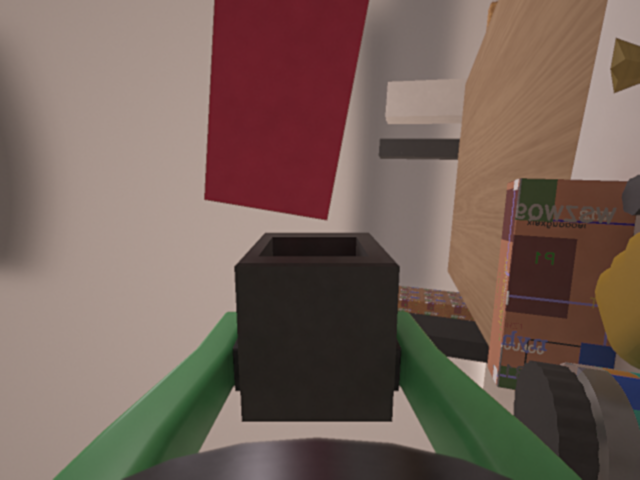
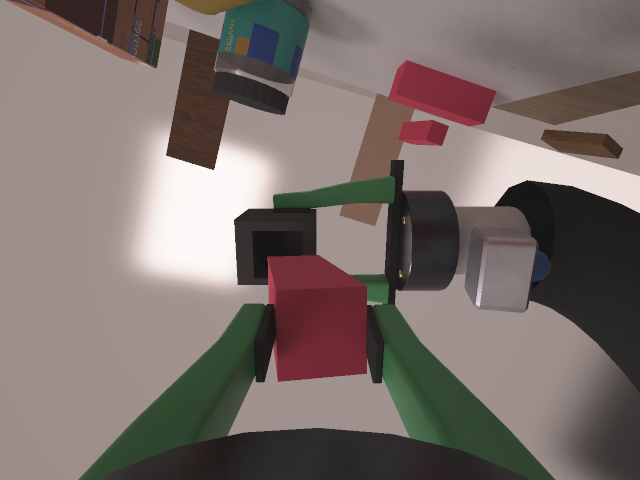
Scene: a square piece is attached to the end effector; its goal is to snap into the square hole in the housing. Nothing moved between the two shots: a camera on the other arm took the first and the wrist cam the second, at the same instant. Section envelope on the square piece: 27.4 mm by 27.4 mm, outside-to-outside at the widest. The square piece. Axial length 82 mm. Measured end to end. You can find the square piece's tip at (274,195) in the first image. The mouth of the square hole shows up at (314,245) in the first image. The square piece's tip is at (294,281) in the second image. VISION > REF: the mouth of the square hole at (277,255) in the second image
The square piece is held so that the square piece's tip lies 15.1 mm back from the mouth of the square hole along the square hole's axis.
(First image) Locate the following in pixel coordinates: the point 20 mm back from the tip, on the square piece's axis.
(284,113)
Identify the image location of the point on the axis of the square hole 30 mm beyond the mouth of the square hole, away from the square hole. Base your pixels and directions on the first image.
(313,139)
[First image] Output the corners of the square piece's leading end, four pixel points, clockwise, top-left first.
(203,200), (234,176), (326,192), (327,220)
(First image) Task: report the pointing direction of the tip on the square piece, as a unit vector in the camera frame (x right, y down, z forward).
[-0.17, 0.92, 0.36]
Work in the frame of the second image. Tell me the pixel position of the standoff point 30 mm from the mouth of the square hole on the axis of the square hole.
(270,272)
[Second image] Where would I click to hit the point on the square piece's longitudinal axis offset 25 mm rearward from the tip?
(299,291)
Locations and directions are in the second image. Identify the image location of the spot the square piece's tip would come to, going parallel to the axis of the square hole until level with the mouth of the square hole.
(295,272)
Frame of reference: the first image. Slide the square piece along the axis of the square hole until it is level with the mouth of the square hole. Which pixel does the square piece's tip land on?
(275,253)
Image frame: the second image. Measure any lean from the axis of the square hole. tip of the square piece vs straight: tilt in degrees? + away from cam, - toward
+12.4°
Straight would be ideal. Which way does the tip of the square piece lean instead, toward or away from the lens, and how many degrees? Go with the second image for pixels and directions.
Away from the lens, 12.4°
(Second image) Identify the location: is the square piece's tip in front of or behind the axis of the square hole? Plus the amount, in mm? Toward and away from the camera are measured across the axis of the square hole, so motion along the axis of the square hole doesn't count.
Behind, 6.6 mm
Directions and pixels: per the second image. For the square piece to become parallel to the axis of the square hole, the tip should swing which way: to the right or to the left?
Right
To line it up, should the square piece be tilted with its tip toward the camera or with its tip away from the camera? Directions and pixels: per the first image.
Tilt it 11.0° with its tip toward the camera.
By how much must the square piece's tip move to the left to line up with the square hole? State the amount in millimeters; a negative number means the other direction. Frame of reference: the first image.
-10.7
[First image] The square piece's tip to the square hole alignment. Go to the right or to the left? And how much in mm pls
Right, 10.7 mm
